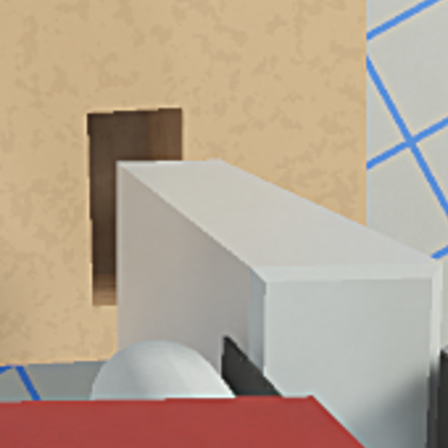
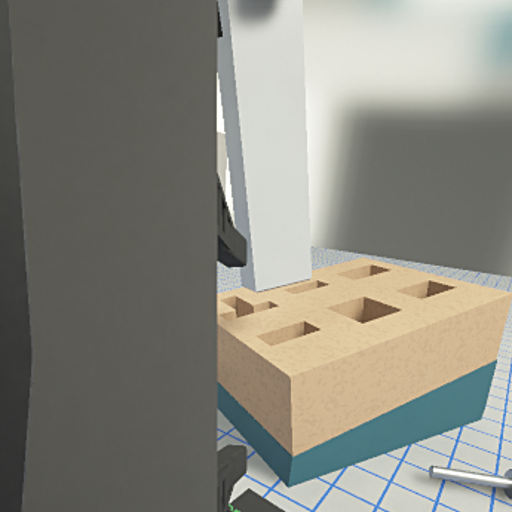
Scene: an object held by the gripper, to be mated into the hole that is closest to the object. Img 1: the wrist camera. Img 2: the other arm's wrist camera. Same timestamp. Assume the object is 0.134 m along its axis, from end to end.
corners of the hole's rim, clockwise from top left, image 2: (255, 336), (304, 320), (321, 329), (271, 346)
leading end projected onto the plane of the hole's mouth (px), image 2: (279, 335)

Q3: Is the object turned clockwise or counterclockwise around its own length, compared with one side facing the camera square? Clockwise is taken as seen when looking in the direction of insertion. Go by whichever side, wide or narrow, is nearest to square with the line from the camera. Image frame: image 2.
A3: counterclockwise
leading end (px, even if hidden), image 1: (167, 266)
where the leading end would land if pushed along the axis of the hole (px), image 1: (137, 244)

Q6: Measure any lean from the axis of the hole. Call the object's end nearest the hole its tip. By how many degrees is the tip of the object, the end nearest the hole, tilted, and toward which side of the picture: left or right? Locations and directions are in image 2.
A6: 2° to the right

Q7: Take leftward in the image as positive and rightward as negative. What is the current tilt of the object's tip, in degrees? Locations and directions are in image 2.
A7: -2°
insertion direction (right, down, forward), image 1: [0.00, -0.21, 0.98]
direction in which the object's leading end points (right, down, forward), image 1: [0.05, -0.21, 0.98]

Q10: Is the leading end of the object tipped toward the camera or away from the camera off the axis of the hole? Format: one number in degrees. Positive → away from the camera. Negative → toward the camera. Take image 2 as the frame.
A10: -3

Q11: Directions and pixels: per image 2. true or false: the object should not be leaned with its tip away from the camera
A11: false
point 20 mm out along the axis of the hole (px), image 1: (155, 219)
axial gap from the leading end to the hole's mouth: 32 mm
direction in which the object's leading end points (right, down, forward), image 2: [0.10, 0.90, 0.42]
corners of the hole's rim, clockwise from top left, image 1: (86, 112), (182, 107), (186, 301), (92, 306)
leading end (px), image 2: (276, 284)
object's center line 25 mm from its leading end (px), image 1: (186, 288)

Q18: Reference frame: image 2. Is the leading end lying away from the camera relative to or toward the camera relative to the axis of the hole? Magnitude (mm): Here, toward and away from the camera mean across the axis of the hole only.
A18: 4 mm toward

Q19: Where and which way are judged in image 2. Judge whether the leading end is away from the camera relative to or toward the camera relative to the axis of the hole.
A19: toward
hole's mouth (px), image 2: (288, 332)

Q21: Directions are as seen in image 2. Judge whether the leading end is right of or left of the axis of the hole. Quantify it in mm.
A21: 6 mm left
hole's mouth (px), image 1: (137, 208)
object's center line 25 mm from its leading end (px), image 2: (273, 238)

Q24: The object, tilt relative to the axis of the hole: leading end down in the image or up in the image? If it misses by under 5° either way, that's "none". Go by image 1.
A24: none
